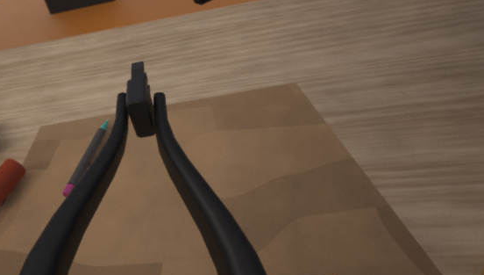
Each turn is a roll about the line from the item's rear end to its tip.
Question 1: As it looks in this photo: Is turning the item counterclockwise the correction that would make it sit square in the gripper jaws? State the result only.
No
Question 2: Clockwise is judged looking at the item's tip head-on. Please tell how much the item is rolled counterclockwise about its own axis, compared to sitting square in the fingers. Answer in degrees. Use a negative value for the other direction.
-13
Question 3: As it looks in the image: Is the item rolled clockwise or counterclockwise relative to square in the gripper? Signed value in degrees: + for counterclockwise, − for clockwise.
+13
